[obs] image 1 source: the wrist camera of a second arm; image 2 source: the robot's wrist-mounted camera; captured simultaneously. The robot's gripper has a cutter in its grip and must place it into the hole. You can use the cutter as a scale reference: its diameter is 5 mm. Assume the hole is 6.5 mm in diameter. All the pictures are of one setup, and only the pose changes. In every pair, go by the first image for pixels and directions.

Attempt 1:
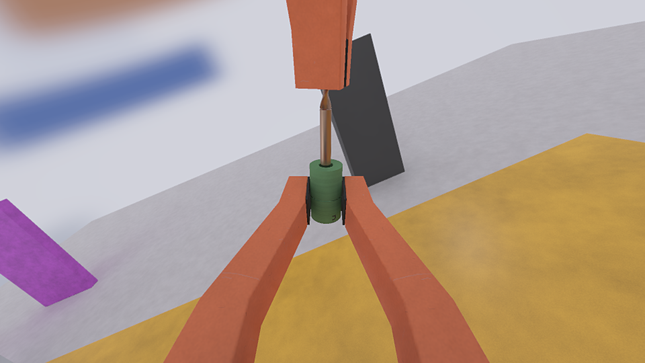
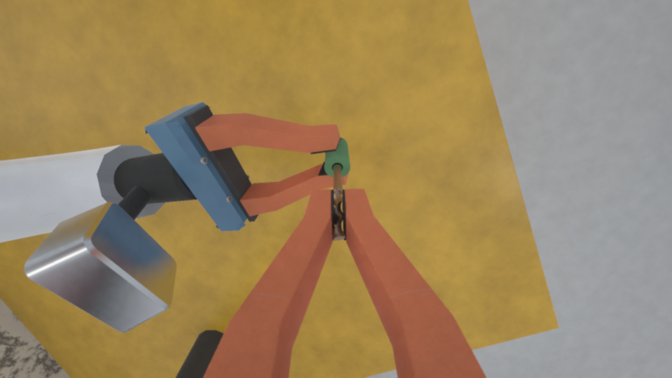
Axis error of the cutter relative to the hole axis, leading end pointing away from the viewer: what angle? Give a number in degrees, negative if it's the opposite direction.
0
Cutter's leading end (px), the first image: [325, 164]
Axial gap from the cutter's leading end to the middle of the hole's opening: 0.2 mm

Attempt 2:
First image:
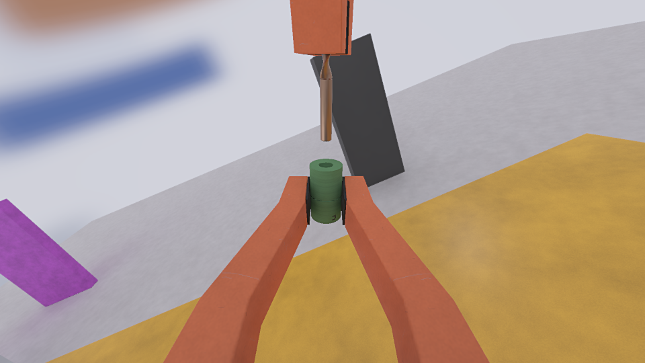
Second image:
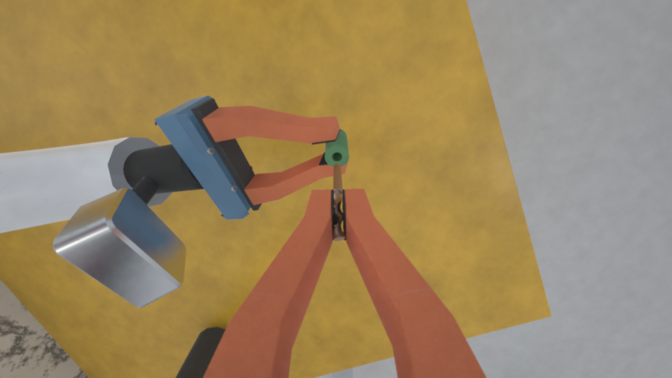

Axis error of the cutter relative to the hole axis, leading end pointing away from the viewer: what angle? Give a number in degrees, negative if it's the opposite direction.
0
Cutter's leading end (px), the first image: [326, 140]
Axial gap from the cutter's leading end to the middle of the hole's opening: 11.6 mm

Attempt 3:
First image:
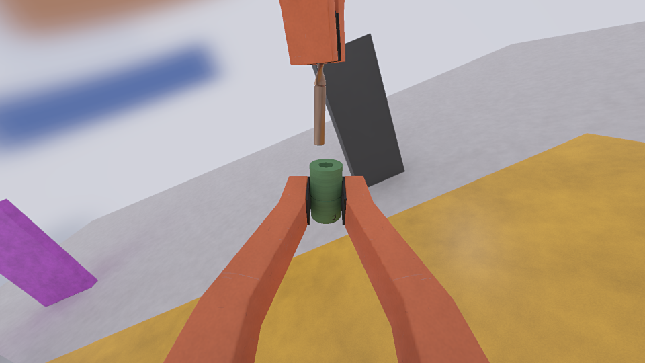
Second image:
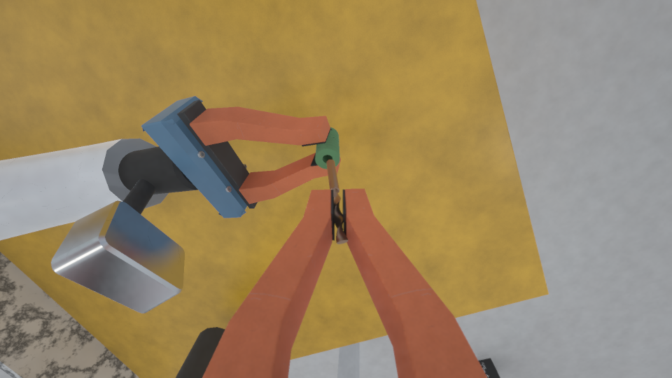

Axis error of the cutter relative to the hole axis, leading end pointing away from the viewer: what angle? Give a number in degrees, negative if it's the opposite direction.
-5
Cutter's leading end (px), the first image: [319, 144]
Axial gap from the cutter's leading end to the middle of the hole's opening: 8.8 mm
